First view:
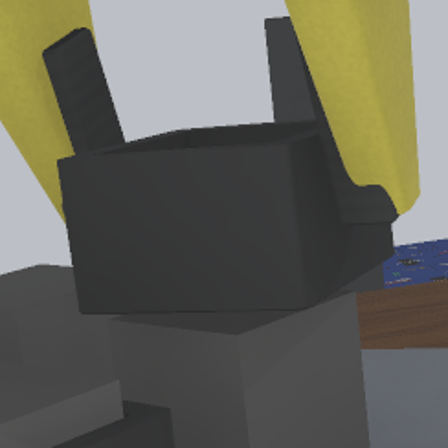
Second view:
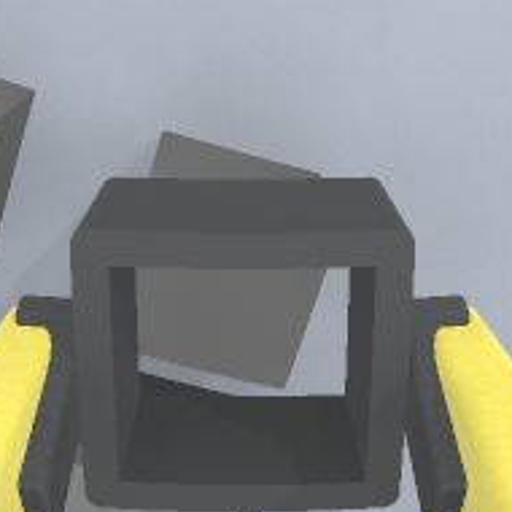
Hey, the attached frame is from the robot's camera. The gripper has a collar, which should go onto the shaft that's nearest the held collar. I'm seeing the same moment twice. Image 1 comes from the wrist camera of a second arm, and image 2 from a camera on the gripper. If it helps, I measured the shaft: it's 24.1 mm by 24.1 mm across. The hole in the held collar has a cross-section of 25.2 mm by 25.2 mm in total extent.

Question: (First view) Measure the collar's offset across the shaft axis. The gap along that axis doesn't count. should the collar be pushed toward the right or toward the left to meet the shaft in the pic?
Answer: toward the left
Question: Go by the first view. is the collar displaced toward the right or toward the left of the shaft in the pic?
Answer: toward the right
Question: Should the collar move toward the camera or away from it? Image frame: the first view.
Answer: away
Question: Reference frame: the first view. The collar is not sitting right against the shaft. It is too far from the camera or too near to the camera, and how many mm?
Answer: Too near to the camera, by 2.4 mm.
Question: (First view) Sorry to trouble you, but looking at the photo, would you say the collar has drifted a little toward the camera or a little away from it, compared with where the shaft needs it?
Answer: toward
